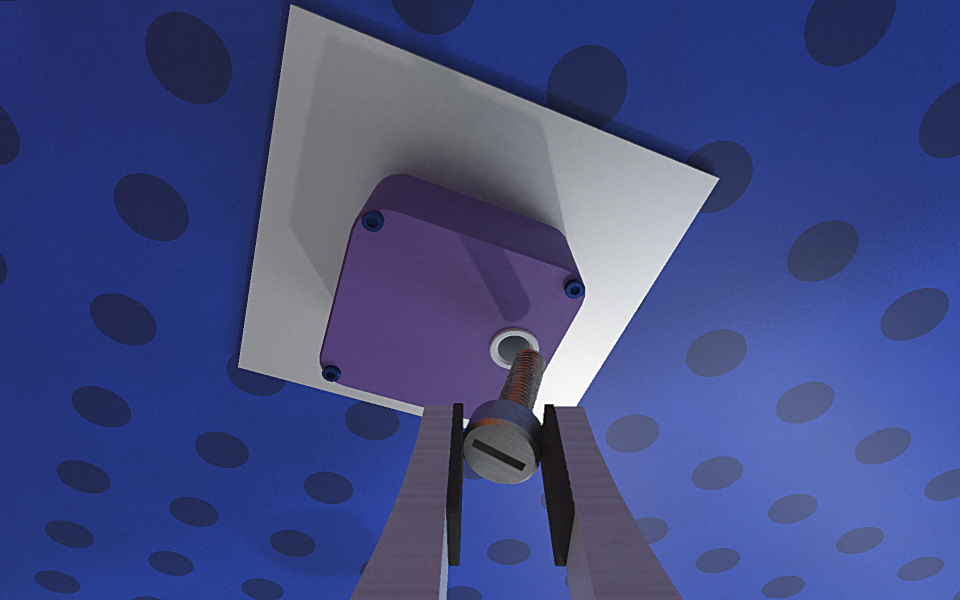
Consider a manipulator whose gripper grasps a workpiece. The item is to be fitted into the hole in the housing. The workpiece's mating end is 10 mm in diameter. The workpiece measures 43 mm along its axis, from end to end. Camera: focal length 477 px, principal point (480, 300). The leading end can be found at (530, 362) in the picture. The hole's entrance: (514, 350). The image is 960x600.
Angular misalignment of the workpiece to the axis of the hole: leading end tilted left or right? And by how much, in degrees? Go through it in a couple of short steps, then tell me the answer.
Leading end at (530, 362)
30 mm back along its center line: (510, 421)
If it were straight, that would be at (540, 434)
The difference has a component of 28.9 px left
At about 3.92 px/mm, that's 28.9 / 3.92 = 7.4 mm
Its tail end leans asin(7.4 / 30) = 14° that way, so its leading end points right
So: Right, 14 degrees
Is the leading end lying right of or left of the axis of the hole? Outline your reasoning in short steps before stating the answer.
Leading end at (530, 362), hole at (514, 350)
Gap along the axis ≈ 9.4 mm
Pushed straight in, it lands at (527, 344)
Its miss has a component of 14.1 px right
Scale that way ≈ 3.05 px/mm
Offset = 14.1 / 3.05 = 4.6 mm
So: Right
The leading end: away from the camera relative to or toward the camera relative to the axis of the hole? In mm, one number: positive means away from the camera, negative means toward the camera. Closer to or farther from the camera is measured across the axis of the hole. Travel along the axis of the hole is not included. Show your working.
Leading end at (530, 362), hole at (514, 350)
Gap along the axis ≈ 9.4 mm
Pushed straight in, it lands at (527, 344)
Its miss has a component of 4.3 px toward the camera
Scale that way ≈ 2.46 px/mm
Offset = 4.3 / 2.46 = 1.7 mm
So: -1.7
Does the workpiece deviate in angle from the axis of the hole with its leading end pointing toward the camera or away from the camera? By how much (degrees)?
Away, 9 degrees
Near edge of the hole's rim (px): (512, 337)
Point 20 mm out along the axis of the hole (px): (518, 391)
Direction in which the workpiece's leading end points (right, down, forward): [0.26, -0.38, 0.88]
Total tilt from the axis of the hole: 17 degrees
